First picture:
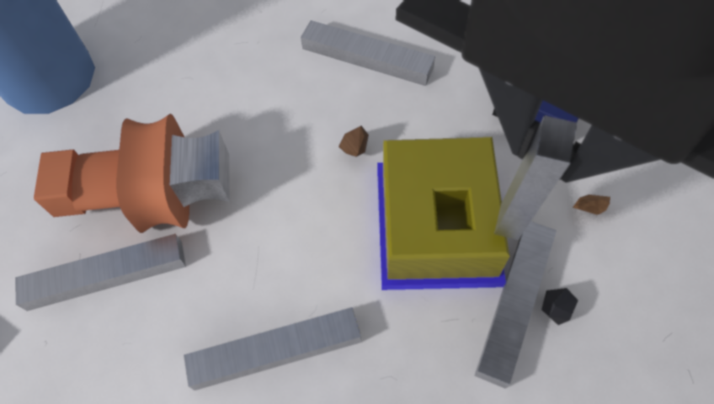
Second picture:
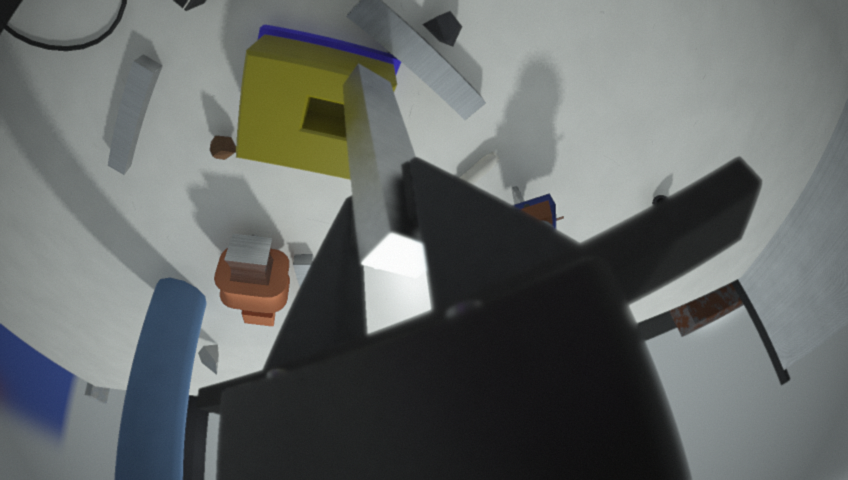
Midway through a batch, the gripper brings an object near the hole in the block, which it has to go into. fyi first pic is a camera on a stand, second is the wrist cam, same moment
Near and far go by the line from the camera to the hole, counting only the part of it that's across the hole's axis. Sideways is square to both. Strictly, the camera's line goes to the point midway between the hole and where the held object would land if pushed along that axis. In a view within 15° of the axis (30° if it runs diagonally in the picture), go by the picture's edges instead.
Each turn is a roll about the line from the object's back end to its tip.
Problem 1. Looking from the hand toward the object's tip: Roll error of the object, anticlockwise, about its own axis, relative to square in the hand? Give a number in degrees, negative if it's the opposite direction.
+18.7

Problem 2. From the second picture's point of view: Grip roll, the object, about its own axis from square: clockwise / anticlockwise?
Anticlockwise

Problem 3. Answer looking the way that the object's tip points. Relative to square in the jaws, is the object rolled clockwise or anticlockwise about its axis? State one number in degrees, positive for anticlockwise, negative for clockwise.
+18.7
